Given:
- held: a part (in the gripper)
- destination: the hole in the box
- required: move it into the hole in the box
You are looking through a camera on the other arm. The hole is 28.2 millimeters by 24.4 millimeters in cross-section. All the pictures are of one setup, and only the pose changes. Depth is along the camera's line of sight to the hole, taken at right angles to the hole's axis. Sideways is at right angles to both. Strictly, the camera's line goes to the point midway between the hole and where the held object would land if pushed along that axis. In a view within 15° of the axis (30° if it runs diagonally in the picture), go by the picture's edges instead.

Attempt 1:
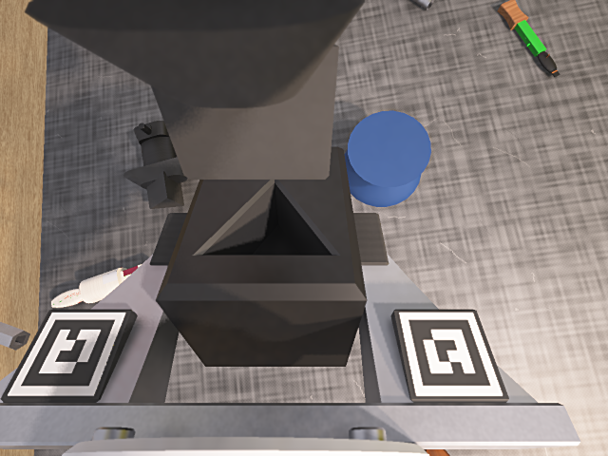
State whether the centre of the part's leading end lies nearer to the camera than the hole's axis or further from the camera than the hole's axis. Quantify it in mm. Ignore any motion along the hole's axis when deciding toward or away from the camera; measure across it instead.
0.0 mm
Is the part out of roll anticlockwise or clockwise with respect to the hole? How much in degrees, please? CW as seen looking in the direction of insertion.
0 degrees
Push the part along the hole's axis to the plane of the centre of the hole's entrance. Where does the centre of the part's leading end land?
(269, 224)
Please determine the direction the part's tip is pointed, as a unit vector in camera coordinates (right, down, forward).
[0.00, 0.67, 0.74]
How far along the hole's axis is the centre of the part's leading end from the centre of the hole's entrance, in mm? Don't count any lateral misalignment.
18.6 mm

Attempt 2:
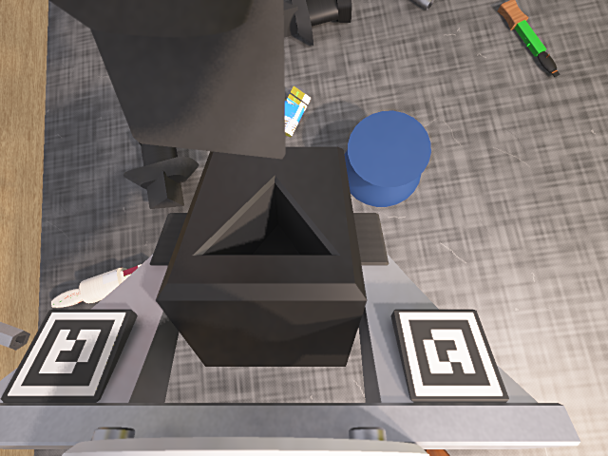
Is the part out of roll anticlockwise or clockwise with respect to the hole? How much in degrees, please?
9 degrees clockwise
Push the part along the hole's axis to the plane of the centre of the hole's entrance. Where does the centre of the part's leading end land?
(244, 225)
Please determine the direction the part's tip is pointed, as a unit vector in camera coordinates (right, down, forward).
[-0.03, 0.72, 0.70]
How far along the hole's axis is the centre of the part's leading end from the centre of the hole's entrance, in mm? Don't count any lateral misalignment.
23.9 mm

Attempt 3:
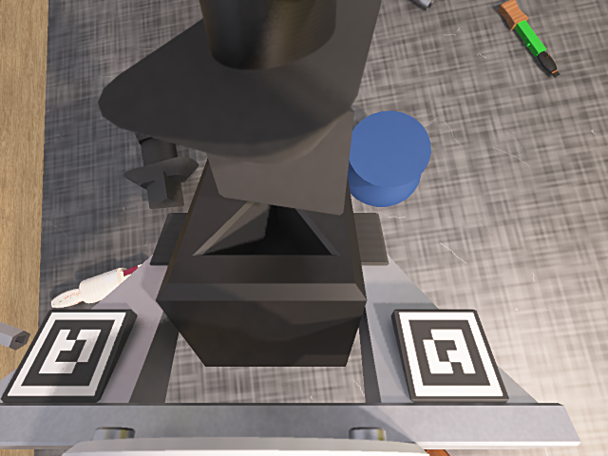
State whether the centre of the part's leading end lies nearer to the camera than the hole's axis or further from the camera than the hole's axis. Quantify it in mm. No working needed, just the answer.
0.3 mm further
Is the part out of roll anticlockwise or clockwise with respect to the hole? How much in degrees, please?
13 degrees clockwise
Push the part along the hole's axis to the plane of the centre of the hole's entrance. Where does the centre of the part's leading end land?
(290, 221)
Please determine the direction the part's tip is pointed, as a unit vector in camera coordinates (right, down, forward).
[0.02, 0.65, 0.76]
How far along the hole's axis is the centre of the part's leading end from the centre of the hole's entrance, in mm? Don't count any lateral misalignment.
11.5 mm

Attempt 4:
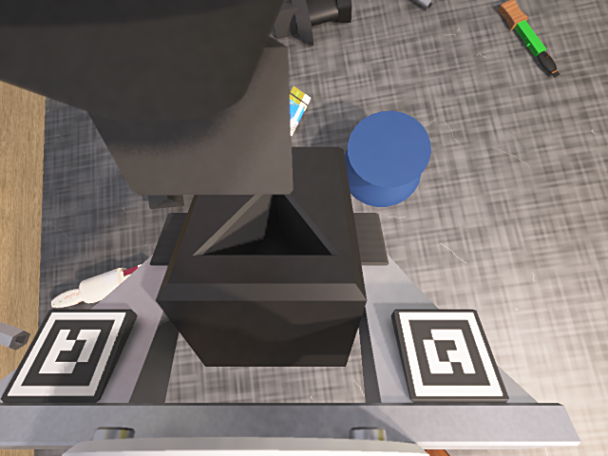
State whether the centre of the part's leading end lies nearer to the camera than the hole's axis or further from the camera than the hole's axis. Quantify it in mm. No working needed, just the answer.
4.2 mm nearer
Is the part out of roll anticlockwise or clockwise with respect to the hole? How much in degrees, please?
1 degree anticlockwise
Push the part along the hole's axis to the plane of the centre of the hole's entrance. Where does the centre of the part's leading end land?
(240, 243)
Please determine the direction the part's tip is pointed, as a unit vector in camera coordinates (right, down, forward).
[0.00, 0.67, 0.74]
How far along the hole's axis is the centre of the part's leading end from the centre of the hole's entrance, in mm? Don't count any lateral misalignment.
20.2 mm

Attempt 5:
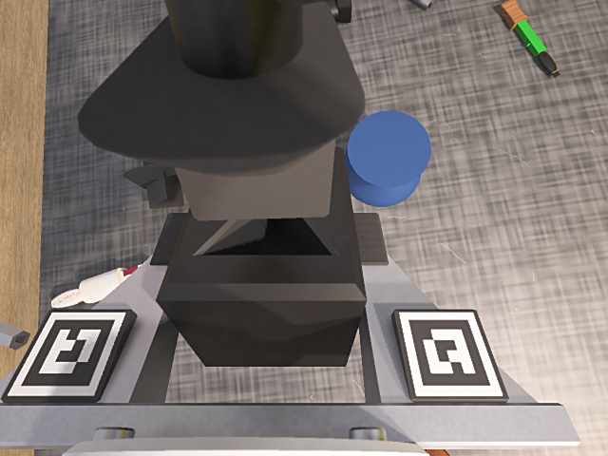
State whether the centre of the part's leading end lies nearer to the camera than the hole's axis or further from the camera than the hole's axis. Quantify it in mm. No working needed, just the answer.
2.3 mm nearer
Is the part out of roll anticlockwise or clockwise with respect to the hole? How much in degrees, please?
3 degrees anticlockwise
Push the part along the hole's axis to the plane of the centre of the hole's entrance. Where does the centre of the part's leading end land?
(269, 231)
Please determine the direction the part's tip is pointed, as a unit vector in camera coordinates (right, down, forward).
[0.00, 0.67, 0.74]
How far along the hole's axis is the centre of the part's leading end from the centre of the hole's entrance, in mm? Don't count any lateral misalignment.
11.3 mm

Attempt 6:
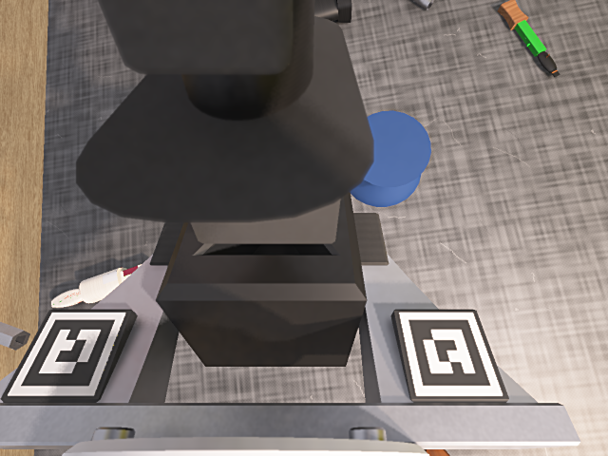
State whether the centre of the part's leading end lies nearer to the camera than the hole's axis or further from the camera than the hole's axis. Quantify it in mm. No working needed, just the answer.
6.6 mm nearer
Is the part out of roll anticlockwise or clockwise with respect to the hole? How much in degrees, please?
0 degrees
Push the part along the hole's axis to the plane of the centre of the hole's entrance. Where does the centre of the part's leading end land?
(273, 245)
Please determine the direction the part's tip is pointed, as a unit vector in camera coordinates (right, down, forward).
[0.00, 0.67, 0.74]
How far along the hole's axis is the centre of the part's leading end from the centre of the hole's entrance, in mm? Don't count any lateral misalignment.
9.0 mm

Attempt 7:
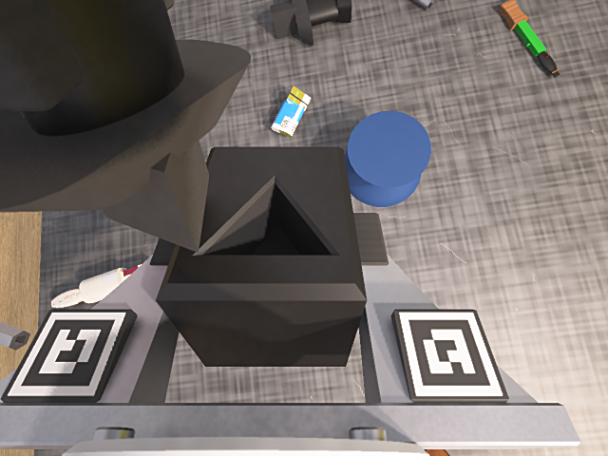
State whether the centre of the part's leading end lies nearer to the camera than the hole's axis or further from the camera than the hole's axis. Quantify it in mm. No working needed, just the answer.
8.1 mm further
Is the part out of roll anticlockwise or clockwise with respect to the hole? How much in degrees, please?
23 degrees clockwise
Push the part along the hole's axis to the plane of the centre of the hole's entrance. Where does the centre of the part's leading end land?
(177, 223)
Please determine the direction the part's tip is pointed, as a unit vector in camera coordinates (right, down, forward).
[0.00, 0.67, 0.74]
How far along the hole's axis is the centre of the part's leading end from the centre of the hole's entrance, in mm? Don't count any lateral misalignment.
2.9 mm

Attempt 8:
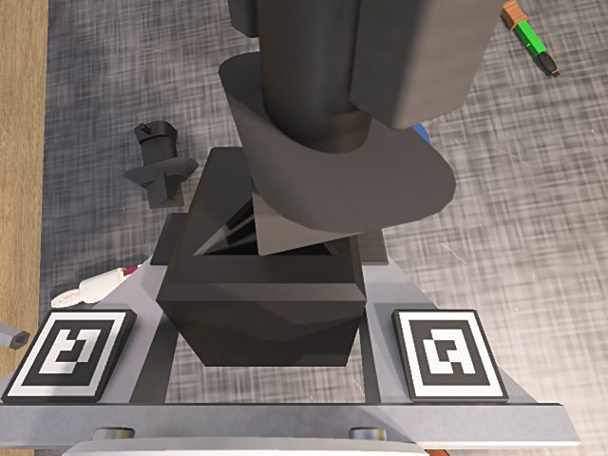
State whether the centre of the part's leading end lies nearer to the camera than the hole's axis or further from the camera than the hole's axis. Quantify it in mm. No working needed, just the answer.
0.8 mm nearer
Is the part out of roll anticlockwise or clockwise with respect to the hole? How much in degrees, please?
18 degrees anticlockwise
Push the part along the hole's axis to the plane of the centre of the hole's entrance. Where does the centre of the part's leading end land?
(304, 224)
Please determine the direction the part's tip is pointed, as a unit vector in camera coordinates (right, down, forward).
[-0.05, 0.67, 0.74]
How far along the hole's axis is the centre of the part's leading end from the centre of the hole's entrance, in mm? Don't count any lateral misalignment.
0.8 mm
